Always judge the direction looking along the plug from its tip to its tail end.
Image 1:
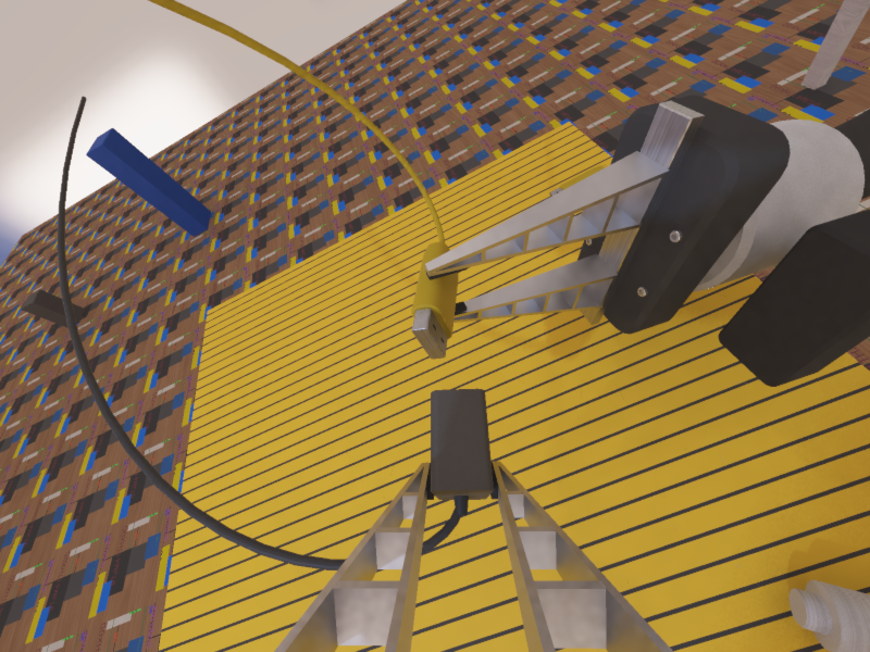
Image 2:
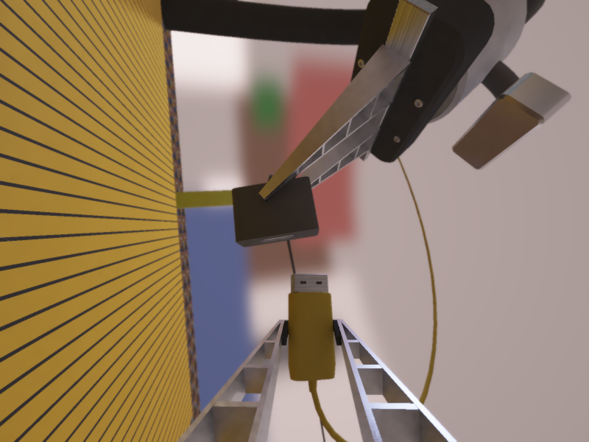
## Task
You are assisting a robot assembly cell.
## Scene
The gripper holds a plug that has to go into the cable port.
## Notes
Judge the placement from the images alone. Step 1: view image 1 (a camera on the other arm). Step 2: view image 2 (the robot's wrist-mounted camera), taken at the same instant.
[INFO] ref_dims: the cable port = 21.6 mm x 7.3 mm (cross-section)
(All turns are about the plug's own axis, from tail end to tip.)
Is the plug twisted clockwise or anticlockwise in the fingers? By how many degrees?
17° anticlockwise
